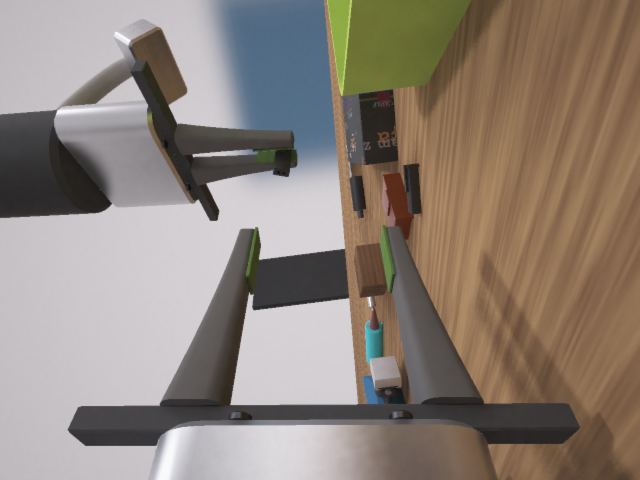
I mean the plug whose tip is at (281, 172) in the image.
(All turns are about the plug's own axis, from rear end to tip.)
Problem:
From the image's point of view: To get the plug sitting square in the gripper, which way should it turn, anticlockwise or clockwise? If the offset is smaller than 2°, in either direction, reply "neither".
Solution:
anticlockwise
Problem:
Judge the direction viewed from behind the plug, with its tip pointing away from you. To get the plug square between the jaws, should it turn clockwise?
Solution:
yes
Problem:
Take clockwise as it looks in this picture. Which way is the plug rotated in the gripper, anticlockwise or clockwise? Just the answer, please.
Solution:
clockwise
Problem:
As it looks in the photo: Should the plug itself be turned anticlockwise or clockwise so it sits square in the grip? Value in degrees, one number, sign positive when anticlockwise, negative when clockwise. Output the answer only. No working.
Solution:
+19
